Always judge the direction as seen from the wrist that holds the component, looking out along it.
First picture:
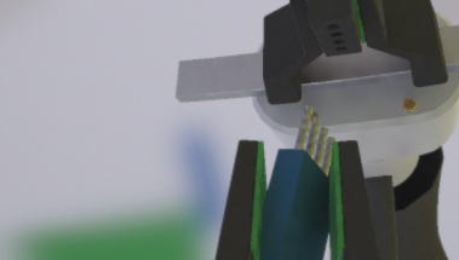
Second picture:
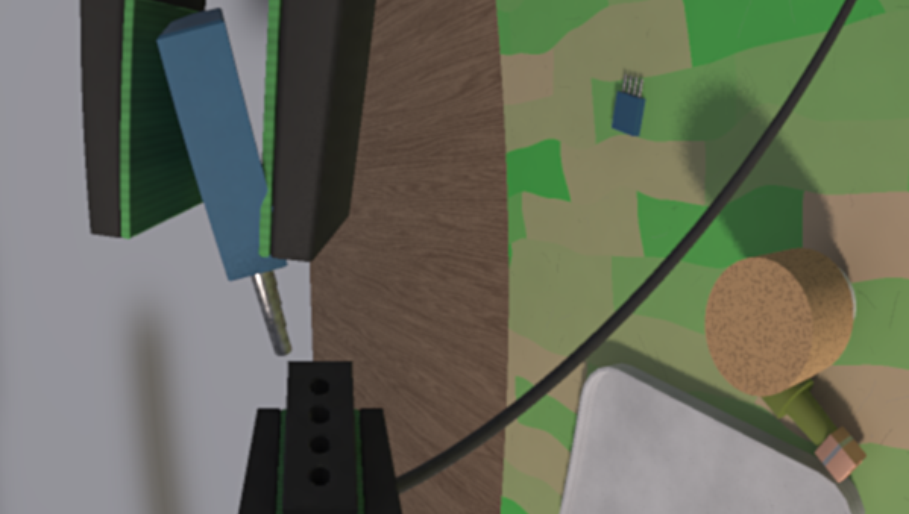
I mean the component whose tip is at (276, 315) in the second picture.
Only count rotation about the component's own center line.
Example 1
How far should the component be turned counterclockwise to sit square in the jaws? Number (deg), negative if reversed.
-23
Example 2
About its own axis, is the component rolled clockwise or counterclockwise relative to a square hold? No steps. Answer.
Counterclockwise
